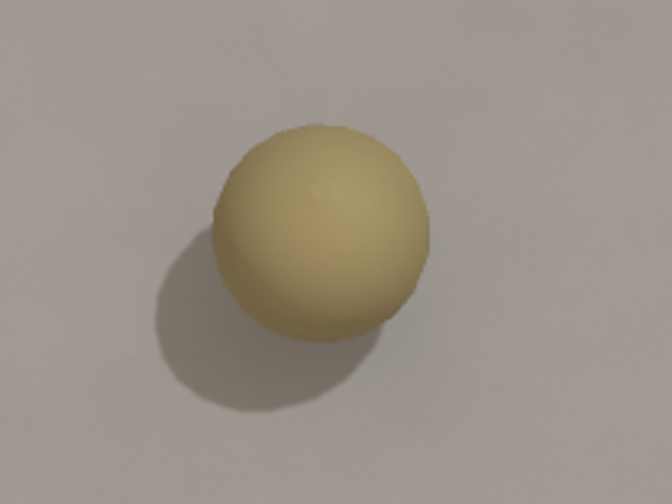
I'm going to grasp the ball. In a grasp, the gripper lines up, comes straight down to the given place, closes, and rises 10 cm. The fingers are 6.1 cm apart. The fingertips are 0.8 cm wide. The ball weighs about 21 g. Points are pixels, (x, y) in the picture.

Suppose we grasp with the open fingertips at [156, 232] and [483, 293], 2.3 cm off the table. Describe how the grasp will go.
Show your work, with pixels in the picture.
Way in: clear.
The fingers overlap it by 1.7 cm from their tips.
Width at the pads: 3.8 cm
Once gripped, the pads press on it about 15° from head-on.
Weight: about 21 g
Center of mass: [320, 233], 0.7 cm horizontally from the middle of where it's gripped
The pads can hold that.
Answer: It's held firmly, and lifts cleanly.
